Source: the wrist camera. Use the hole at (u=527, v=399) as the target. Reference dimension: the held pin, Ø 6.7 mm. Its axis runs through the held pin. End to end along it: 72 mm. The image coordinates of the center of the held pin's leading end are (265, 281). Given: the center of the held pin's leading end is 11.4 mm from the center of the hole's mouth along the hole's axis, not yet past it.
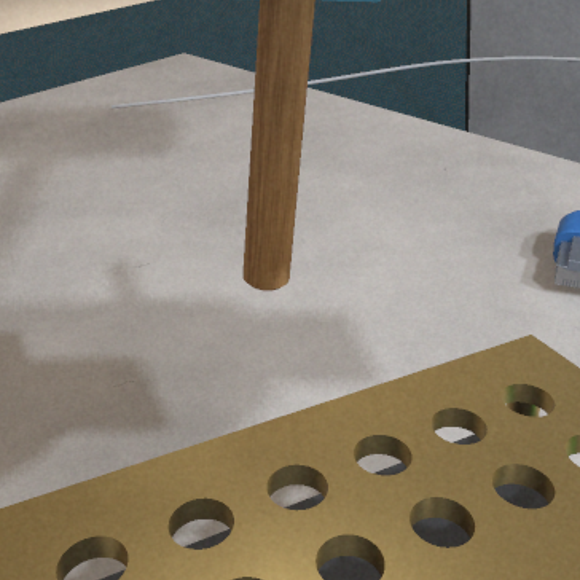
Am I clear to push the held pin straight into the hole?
No. Tilt the held pin's tail end 4° left, pivoting on its tip. Shift the held pin 37.3 mm right and 5.8 mm toward the camera. Then push it straight in.
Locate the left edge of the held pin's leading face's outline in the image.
(248, 278)
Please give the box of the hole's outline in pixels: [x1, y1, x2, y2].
[500, 383, 554, 416]
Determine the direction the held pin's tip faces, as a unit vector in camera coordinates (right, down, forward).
[-0.09, 0.91, 0.41]
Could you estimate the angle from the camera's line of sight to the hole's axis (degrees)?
54°
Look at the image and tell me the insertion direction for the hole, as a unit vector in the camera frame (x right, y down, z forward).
[-0.02, 0.92, 0.40]
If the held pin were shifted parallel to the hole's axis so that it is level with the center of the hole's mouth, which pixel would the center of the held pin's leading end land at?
(266, 348)
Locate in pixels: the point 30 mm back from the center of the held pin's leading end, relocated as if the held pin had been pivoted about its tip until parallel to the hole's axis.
(265, 74)
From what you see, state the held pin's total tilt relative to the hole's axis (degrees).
4°
